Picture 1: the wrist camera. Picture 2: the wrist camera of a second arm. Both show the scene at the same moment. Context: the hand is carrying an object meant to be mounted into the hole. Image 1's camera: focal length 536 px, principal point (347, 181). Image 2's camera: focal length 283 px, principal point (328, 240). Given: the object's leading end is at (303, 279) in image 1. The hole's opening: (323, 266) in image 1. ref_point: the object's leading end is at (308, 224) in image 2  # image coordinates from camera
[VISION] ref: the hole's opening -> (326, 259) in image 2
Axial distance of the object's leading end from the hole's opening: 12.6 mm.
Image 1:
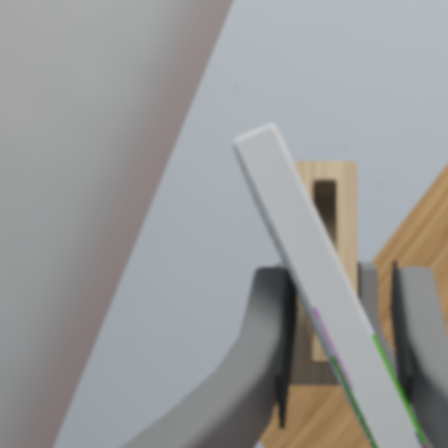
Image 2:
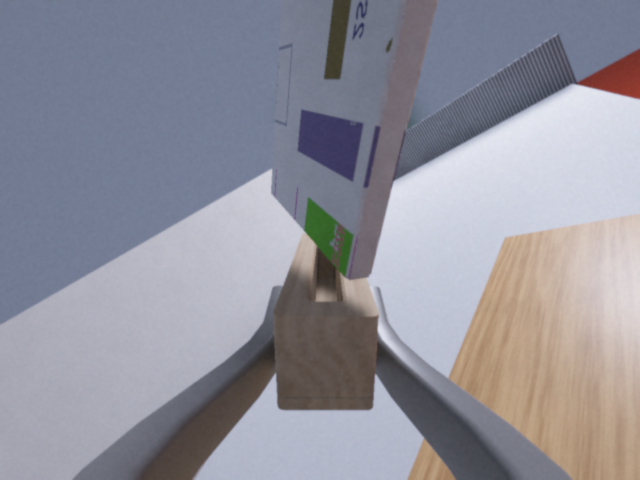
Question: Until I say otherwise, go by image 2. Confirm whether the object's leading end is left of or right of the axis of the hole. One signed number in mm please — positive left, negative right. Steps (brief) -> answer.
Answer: Leading end at (308, 224), hole at (326, 259)
Gap along the axis ≈ 12.6 mm
Pushed straight in, it lands at (308, 265)
Its miss has a component of 17.9 px left
Scale that way ≈ 3.14 px/mm
Offset = 17.9 / 3.14 = 5.7 mm
Answer: +5.7

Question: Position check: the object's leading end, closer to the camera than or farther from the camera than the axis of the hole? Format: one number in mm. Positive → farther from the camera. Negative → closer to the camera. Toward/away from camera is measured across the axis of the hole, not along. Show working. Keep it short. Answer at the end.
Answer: Leading end at (308, 224), hole at (326, 259)
Gap along the axis ≈ 12.6 mm
Pushed straight in, it lands at (308, 265)
Its miss has a component of 5.9 px closer to the camera
Scale that way ≈ 1.03 px/mm
Offset = 5.9 / 1.03 = 5.7 mm
Answer: -5.7

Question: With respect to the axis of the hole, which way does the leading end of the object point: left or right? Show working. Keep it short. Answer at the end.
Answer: Leading end at (308, 224)
50 mm back along its center line: (333, 18)
If it were straight, that would be at (306, 30)
The difference has a component of 26.4 px right
At about 4.22 px/mm, that's 26.4 / 4.22 = 6.3 mm
Its tail end leans asin(6.3 / 50) = 7° that way, so its leading end points left
Answer: Left

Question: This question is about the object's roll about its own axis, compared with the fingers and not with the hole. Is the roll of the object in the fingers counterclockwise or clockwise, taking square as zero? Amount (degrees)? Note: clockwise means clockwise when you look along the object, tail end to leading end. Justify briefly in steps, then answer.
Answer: Across its leading end, its midline runs from (299, 225) to (317, 224)
Square in the fingers, that would run from (298, 223) to (318, 226)
So it's rolled about 26° counterclockwise
Answer: Counterclockwise, 26 degrees

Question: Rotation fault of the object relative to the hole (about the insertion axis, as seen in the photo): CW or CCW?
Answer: CCW

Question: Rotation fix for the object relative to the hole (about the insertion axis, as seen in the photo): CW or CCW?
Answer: CW

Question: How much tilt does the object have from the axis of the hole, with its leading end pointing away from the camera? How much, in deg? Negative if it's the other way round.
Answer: +11

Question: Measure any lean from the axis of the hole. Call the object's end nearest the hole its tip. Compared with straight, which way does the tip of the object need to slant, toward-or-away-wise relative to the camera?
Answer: Toward the camera
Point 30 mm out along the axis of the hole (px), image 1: (319, 248)
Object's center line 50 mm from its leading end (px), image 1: (317, 292)
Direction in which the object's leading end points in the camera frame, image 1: [-0.14, 0.12, 0.98]
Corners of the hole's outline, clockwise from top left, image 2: (317, 237), (336, 237), (343, 300), (308, 300)
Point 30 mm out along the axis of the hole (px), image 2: (327, 164)
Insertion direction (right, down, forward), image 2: [-0.01, 0.97, 0.26]
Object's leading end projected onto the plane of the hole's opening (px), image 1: (306, 284)

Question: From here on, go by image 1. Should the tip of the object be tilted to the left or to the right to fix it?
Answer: The tip should be tilted to the right.

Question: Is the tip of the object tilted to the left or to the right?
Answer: The tip is tilted to the left.
